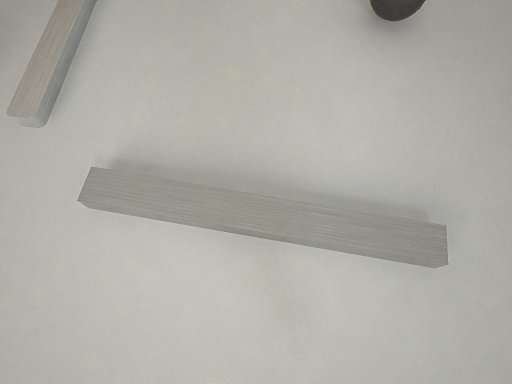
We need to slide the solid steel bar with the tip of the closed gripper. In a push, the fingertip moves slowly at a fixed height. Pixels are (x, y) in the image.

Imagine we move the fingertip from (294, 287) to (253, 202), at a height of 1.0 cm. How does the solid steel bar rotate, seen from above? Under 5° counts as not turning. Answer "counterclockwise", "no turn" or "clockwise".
no turn
